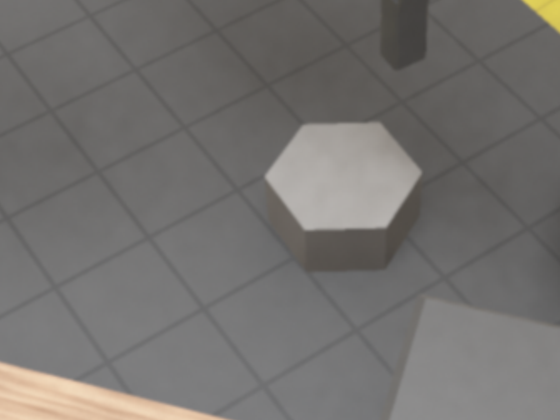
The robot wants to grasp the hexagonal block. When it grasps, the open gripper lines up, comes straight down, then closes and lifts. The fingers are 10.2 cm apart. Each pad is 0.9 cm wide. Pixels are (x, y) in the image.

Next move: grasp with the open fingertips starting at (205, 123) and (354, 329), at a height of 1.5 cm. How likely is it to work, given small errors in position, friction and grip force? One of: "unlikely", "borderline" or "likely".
borderline
